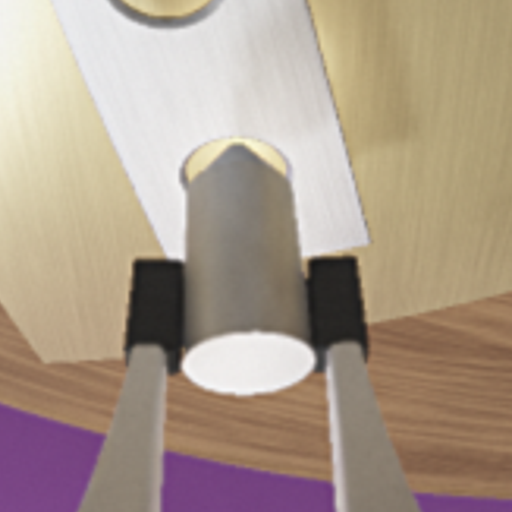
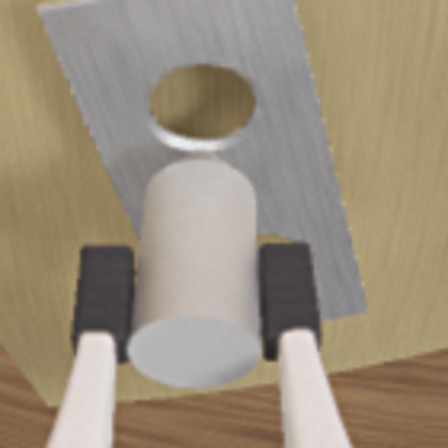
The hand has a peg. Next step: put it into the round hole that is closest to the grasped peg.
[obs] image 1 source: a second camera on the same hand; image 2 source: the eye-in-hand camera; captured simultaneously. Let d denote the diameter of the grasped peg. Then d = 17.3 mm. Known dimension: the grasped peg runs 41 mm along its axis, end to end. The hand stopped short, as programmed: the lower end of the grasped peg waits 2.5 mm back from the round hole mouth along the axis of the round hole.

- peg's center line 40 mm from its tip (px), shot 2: [194, 346]
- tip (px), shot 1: [237, 149]
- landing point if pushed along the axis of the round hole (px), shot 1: [237, 140]
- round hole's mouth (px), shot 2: [202, 108]

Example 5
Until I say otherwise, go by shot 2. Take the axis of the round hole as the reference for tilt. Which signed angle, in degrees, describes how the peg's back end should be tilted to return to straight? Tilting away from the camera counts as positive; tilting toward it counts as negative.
+4°

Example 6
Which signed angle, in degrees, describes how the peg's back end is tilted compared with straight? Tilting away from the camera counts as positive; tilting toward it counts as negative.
-4°
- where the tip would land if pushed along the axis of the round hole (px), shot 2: [201, 147]
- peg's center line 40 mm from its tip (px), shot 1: [248, 357]
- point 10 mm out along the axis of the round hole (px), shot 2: [203, 150]
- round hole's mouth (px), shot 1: [236, 177]
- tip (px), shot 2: [201, 157]

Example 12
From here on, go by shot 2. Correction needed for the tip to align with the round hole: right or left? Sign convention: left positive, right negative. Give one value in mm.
0

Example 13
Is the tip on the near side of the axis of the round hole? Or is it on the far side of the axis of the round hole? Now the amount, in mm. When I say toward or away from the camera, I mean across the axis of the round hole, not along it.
far side, 9 mm

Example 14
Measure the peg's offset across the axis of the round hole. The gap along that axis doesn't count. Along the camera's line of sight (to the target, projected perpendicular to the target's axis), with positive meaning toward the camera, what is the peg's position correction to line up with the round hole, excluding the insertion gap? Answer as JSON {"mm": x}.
{"mm": 9}
